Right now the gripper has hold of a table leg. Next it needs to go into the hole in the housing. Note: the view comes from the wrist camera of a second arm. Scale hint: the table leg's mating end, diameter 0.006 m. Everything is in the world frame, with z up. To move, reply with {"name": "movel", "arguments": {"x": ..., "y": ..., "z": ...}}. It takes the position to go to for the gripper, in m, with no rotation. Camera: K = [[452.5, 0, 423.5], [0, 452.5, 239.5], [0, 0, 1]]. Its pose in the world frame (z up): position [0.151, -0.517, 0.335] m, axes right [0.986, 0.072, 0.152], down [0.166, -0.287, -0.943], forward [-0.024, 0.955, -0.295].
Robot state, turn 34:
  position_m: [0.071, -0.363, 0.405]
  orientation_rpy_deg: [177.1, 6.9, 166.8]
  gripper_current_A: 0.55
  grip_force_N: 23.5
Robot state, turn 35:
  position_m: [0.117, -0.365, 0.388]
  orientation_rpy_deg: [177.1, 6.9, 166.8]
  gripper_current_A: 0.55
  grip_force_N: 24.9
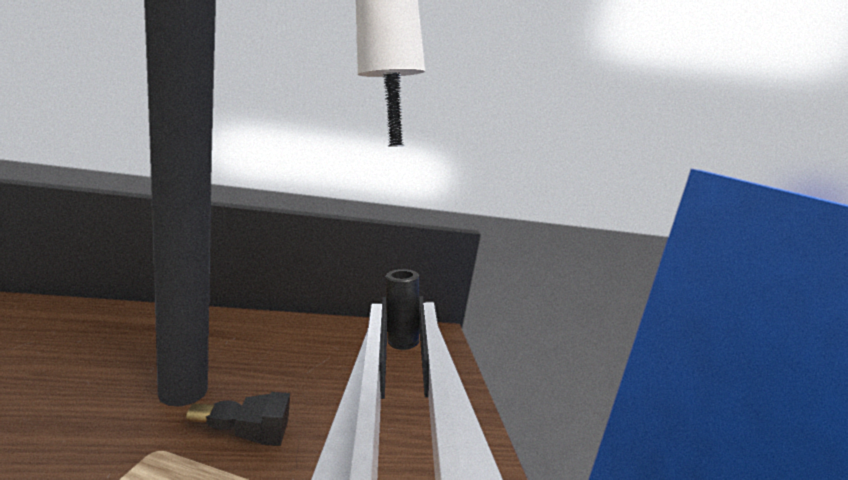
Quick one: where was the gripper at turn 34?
[0.071, -0.363, 0.405]
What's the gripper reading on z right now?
0.388
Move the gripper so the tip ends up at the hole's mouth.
{"name": "movel", "arguments": {"x": 0.126, "y": -0.371, "z": 0.346}}
